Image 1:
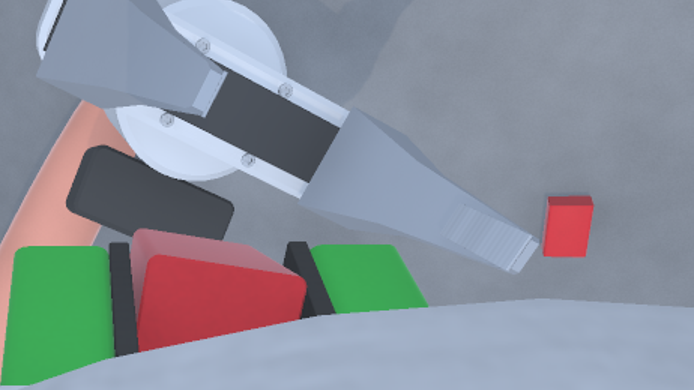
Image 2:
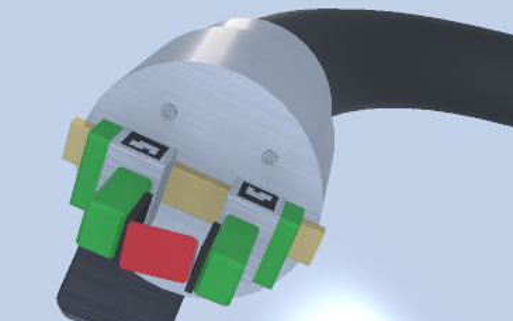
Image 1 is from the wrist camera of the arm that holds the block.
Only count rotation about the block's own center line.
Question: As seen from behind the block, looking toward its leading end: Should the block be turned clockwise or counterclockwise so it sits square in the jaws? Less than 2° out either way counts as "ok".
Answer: Counterclockwise

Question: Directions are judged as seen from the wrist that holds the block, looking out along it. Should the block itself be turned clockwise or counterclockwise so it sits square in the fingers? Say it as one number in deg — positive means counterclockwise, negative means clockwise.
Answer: 9
